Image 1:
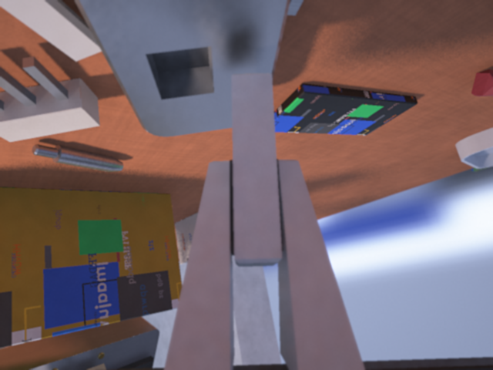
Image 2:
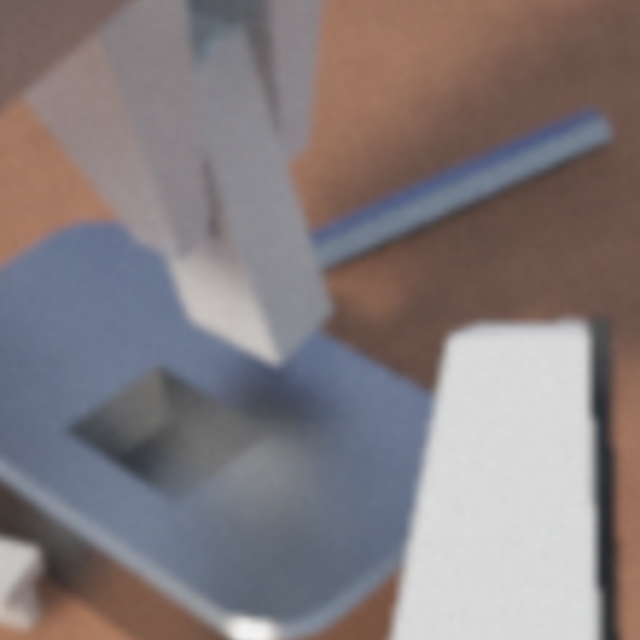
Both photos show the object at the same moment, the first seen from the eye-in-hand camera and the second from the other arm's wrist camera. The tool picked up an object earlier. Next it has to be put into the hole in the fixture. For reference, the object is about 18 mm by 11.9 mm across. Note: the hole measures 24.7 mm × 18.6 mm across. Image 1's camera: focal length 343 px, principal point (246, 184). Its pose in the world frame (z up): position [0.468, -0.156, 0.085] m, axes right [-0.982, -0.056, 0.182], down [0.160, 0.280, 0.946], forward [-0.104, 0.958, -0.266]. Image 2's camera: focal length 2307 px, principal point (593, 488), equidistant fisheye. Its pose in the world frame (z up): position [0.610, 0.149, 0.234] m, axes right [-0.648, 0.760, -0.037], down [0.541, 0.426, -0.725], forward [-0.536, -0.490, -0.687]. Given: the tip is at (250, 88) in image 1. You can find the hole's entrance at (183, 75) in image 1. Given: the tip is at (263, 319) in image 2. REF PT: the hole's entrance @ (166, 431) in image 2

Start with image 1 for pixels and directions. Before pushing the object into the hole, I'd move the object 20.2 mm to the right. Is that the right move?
Not yet. That move goes the wrong way. Tilt the object's rear end 8.9° to the right, pivoting on its tip. Twist it 2.5° clockwise, as seen from its rear end. Shift the object 20.2 mm to the left. Then slide it straight in.

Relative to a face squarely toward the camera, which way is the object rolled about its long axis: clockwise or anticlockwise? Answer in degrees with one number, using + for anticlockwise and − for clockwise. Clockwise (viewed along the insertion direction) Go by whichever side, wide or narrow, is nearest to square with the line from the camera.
-2.5
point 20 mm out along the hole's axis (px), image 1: (192, 132)
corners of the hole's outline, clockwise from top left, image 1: (145, 54), (211, 46), (214, 92), (161, 99)
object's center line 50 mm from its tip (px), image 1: (256, 247)
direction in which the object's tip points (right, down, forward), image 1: [-0.03, -0.96, 0.28]
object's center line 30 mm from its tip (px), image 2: (210, 168)
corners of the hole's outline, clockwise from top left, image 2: (63, 430), (158, 363), (271, 432), (175, 504)
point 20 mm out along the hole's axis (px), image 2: (143, 323)
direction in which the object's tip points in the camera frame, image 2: [0.14, 0.63, 0.76]
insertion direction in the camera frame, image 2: [0.04, 0.73, 0.69]
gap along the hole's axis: 7.5 mm
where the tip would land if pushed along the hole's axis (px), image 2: (269, 359)
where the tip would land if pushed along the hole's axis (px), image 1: (246, 68)
